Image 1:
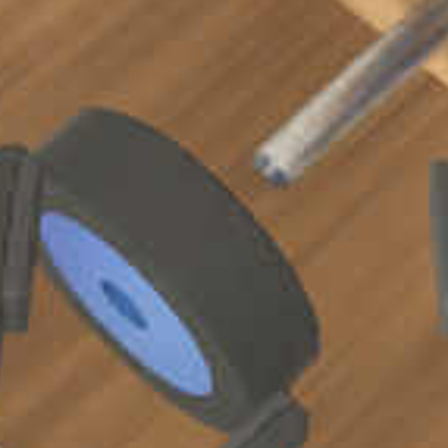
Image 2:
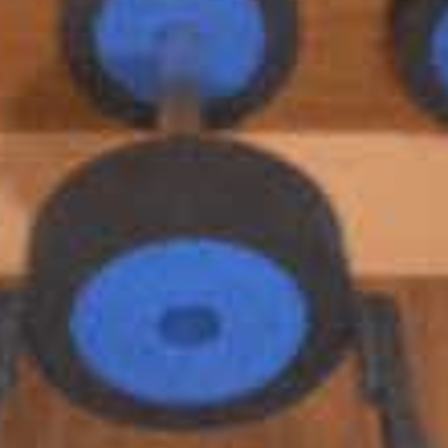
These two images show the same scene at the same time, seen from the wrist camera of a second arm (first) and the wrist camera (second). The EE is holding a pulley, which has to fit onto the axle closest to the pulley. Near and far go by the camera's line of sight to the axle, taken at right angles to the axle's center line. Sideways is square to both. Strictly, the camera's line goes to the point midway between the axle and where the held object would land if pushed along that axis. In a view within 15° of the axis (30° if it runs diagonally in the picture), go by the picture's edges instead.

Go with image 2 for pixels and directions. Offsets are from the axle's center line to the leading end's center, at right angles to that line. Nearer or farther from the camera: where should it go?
farther
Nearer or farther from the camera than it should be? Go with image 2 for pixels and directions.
nearer
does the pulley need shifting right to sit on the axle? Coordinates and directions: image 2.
no
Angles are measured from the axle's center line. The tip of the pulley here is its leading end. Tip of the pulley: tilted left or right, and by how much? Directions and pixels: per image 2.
Left by 2°
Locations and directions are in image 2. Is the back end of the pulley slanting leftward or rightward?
It slants rightward.
